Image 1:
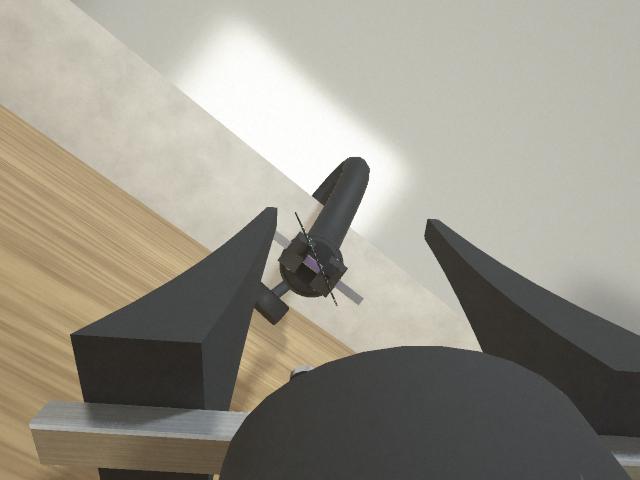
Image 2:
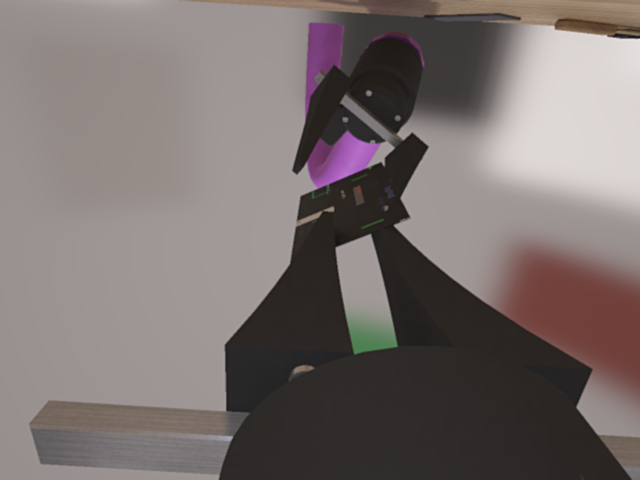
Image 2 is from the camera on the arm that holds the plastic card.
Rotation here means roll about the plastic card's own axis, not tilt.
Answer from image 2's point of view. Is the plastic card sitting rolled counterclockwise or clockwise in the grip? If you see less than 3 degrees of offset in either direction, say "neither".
counterclockwise

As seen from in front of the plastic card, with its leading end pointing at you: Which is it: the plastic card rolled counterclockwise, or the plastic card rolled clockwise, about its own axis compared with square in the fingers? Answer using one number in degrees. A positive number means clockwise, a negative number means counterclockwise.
28.2

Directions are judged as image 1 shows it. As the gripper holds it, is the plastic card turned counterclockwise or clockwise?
clockwise

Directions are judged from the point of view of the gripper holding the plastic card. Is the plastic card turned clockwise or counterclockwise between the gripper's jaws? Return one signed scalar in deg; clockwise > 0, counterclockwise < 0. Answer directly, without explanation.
-28.2
